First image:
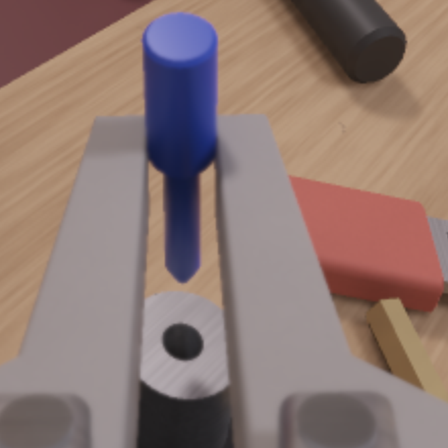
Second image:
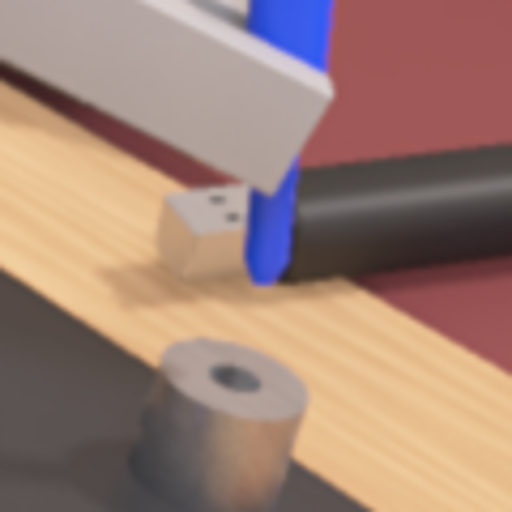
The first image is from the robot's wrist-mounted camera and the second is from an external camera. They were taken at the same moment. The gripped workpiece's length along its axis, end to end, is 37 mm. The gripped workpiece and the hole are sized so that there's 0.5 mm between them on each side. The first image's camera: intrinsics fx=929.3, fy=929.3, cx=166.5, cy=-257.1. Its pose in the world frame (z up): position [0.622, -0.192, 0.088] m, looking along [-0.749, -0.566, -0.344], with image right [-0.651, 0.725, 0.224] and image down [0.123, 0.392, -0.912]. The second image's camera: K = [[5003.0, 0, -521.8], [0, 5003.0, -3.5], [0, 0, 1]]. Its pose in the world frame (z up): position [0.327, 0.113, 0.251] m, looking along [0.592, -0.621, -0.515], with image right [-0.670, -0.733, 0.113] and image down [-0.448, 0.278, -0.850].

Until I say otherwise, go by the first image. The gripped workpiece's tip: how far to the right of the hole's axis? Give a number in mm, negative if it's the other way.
-1.3
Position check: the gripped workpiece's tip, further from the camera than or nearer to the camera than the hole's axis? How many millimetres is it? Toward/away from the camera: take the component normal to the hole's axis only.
0.3 mm nearer
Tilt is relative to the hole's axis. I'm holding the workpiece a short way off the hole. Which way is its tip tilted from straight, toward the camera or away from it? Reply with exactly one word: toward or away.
away
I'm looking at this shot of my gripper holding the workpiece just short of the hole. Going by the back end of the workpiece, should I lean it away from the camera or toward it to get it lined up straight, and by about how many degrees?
Away from the camera, 11°
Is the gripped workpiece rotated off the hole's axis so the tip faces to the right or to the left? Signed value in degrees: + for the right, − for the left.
6
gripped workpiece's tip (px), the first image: [182, 275]
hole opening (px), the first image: [182, 341]
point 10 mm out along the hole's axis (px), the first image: [193, 275]
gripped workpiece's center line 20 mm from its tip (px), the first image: [181, 156]
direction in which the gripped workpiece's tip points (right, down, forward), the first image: [0.02, 0.90, 0.43]
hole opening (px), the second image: [234, 378]
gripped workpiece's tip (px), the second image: [262, 282]
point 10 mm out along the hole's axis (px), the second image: [263, 289]
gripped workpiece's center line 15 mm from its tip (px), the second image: [277, 133]
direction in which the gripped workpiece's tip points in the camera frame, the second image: [-0.05, 0.96, 0.29]
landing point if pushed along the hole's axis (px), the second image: [233, 371]
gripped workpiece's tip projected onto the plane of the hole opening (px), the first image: [172, 341]
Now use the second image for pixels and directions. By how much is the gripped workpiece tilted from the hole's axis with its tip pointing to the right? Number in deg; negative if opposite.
11
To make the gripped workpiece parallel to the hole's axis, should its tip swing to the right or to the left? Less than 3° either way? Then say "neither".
left
